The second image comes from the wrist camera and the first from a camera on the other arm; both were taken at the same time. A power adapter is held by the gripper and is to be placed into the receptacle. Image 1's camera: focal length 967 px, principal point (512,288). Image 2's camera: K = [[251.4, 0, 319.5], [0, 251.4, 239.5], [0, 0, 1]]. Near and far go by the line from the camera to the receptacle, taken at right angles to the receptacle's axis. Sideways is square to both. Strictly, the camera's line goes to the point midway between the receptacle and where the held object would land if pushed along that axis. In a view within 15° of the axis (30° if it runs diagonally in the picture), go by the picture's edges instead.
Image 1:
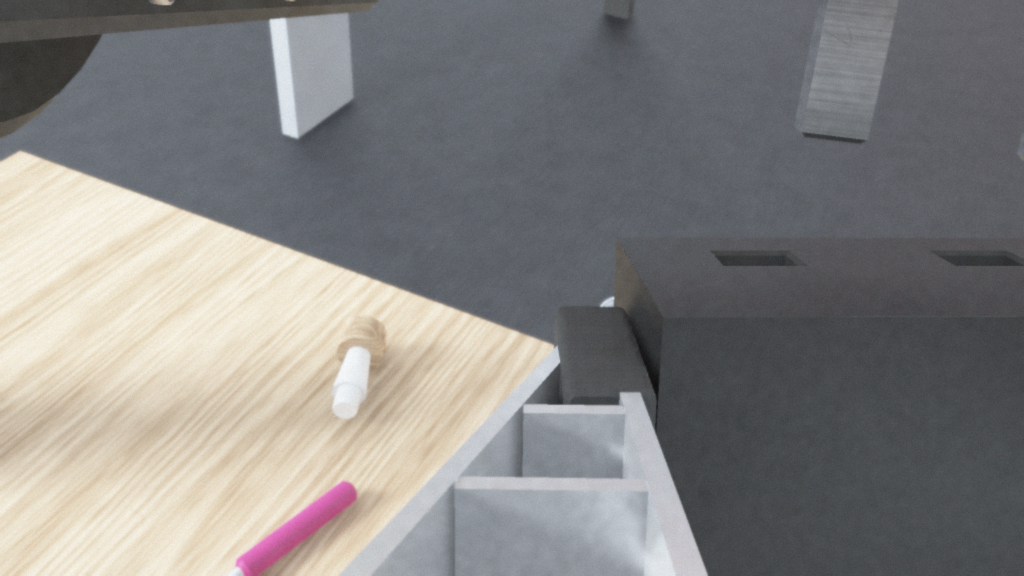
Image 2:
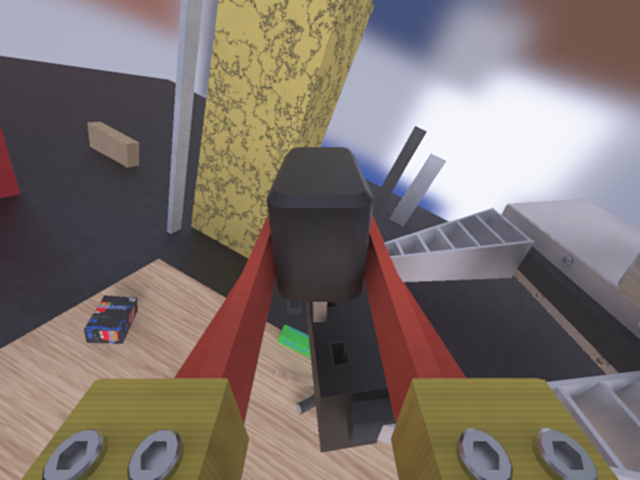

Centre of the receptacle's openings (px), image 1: (870,258)
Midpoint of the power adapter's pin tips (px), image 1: (942,152)
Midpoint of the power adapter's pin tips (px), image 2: (319,291)
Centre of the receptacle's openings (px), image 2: (333,323)
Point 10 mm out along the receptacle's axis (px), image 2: (334,306)
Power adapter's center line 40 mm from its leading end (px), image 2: (319,185)
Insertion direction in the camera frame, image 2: [0.00, 0.78, 0.62]
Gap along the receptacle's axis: 9.6 mm
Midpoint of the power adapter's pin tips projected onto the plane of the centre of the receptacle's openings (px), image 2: (320,307)
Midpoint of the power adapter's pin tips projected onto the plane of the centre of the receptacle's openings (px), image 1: (928,247)
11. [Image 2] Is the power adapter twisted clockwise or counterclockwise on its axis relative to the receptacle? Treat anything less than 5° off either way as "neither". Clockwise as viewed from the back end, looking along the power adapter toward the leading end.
Clockwise
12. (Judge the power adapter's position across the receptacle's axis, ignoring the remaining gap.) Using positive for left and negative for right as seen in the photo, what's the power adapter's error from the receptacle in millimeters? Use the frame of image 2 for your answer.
+5.4 mm
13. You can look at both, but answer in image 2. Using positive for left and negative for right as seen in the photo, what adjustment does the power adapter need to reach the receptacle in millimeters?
-5.4 mm
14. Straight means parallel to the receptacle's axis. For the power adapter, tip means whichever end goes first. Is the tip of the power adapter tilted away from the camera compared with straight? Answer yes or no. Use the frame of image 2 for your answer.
no
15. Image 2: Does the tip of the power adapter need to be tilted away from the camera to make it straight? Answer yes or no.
yes
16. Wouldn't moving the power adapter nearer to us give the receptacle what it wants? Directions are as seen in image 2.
Yes
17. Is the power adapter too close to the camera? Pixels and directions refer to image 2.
No.
